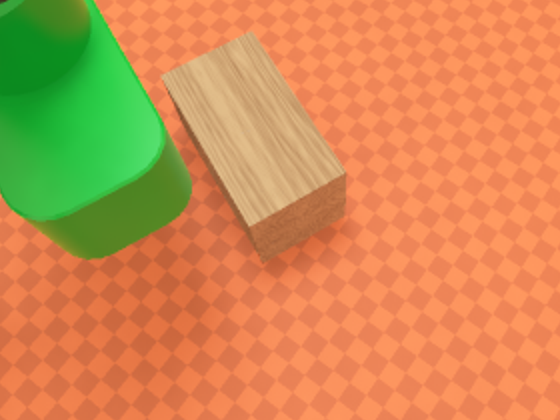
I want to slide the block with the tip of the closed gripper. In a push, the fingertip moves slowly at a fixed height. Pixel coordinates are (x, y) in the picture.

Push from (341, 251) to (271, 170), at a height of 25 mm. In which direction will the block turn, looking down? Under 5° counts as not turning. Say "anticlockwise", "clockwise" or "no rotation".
no rotation
